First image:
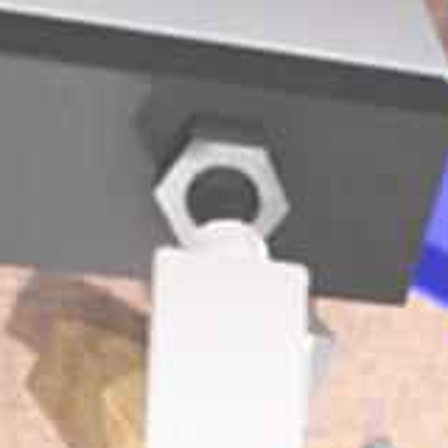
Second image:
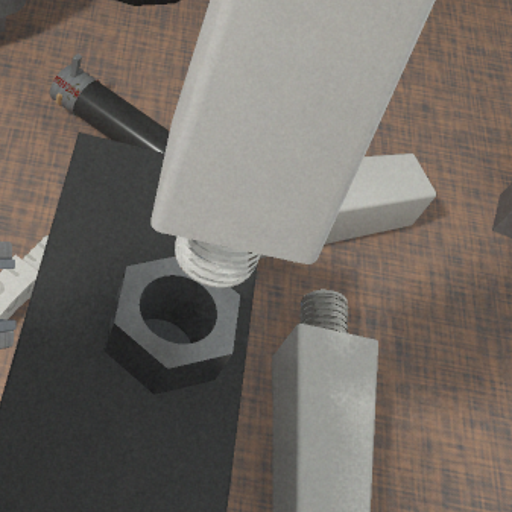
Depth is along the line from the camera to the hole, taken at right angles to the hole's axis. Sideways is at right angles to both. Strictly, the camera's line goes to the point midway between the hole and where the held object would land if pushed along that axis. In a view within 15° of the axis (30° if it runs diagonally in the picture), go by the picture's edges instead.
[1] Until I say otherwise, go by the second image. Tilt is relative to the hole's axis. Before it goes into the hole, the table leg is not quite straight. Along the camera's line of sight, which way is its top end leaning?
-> Away from the camera

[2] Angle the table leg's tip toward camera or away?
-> away

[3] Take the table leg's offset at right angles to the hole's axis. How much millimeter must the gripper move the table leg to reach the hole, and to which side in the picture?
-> 2 mm to the left

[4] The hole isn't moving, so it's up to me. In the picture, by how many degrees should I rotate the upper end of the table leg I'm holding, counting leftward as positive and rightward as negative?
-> -4°

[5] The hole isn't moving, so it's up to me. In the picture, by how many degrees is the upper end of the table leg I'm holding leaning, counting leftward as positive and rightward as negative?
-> 4°

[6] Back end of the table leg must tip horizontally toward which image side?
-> Right
